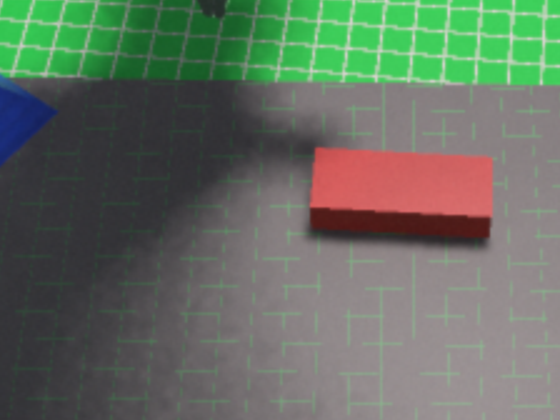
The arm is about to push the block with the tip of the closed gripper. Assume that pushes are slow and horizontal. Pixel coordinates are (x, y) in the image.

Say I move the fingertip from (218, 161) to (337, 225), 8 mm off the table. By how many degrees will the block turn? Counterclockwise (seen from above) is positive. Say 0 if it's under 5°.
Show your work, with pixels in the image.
In the image, it goes mostly right.
The center of mass is at (402, 192).
The push's line passes below the center of mass.
Pushing right, below the center of mass, turns it counterclockwise.
Answer: 17
